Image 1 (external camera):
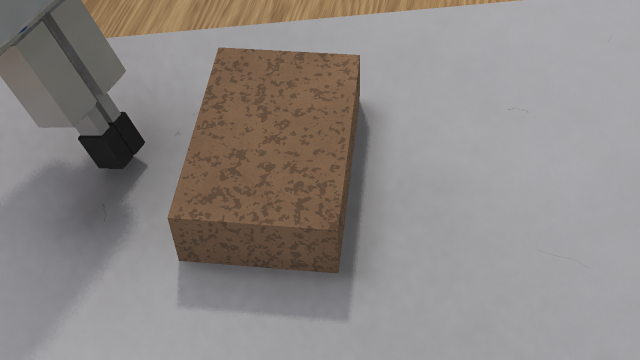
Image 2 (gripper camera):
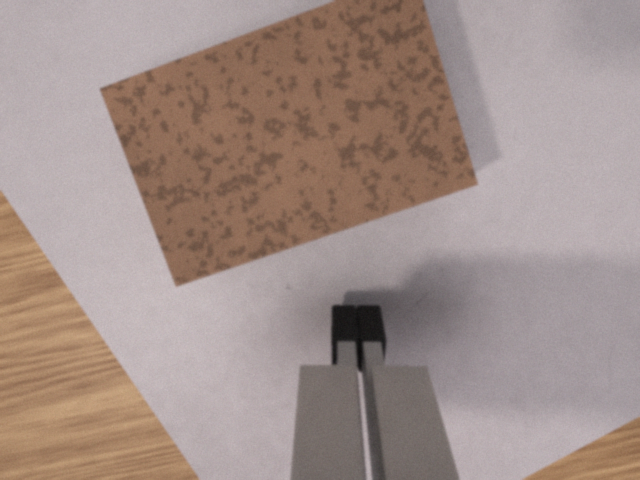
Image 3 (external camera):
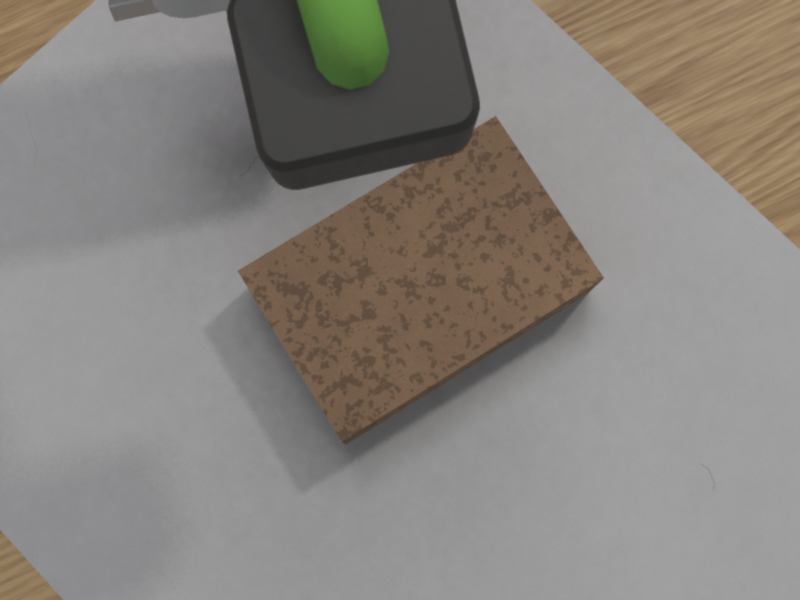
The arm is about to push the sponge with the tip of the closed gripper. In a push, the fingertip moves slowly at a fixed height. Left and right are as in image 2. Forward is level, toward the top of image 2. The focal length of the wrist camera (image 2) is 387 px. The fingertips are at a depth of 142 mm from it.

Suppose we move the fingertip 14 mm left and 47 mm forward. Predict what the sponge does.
It slides along with almost no turn.
